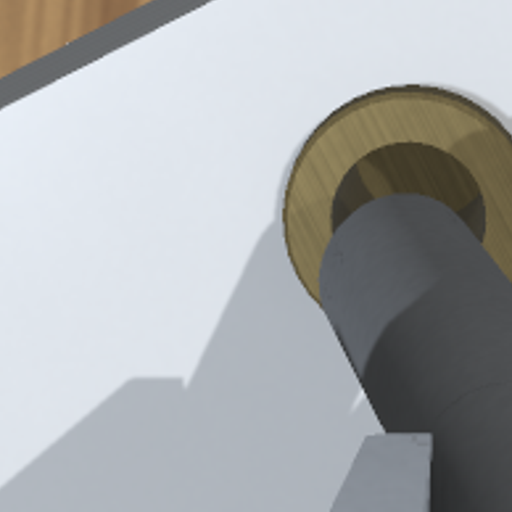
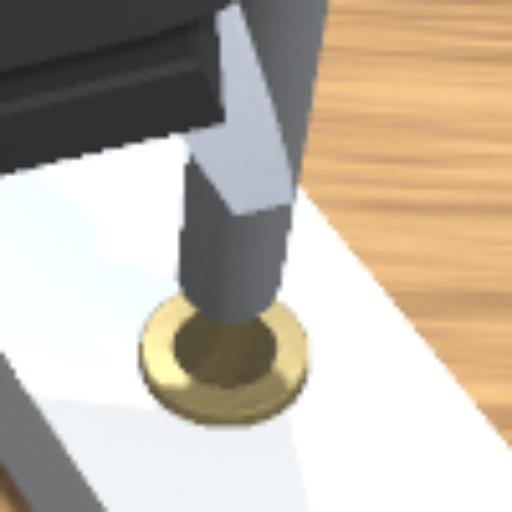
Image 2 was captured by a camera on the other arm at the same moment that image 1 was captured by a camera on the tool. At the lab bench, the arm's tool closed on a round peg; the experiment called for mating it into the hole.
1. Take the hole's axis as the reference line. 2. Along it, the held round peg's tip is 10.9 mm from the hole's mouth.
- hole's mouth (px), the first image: (408,219)
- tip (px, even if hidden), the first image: (395,268)
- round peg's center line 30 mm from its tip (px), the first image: (505,442)
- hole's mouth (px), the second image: (225,346)
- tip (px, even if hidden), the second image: (229,279)
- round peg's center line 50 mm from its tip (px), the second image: (259,37)
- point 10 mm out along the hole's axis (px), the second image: (228,285)
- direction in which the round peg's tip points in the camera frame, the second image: [-0.01, 0.47, 0.88]
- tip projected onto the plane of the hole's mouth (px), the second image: (225,345)
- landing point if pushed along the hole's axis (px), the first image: (407,219)
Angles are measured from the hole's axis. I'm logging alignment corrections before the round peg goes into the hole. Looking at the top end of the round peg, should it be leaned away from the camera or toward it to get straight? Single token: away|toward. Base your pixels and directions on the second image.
away
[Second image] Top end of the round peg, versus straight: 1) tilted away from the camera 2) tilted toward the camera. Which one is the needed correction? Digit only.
1
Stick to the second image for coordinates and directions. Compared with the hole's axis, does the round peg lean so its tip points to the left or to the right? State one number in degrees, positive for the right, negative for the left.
-1.5
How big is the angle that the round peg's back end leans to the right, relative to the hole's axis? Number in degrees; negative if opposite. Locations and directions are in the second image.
+1.5
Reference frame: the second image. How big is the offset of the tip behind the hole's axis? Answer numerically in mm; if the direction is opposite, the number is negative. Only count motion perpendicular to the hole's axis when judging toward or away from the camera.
+0.1
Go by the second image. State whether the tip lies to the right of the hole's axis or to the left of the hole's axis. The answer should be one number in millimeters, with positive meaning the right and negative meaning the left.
0.0
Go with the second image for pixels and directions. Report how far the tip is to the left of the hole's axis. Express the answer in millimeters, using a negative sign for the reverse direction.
0.0
